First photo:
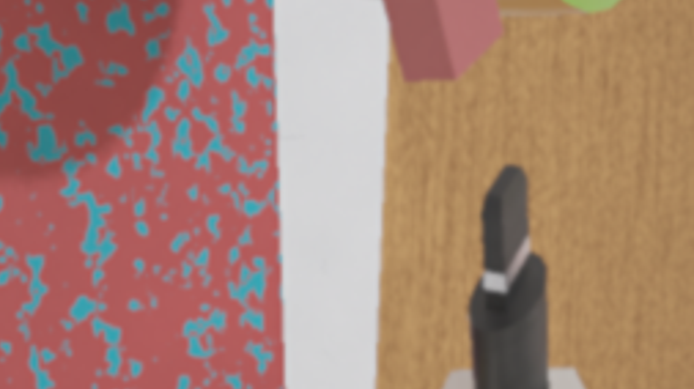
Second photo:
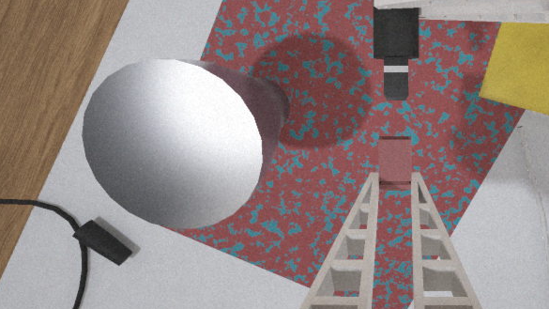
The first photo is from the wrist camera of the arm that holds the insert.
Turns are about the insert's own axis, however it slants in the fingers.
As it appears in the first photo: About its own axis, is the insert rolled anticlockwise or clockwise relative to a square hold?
clockwise
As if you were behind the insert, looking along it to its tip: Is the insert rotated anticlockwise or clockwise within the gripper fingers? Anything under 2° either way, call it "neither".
anticlockwise
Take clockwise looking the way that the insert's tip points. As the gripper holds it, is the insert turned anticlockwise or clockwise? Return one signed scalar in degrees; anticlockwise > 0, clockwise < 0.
19
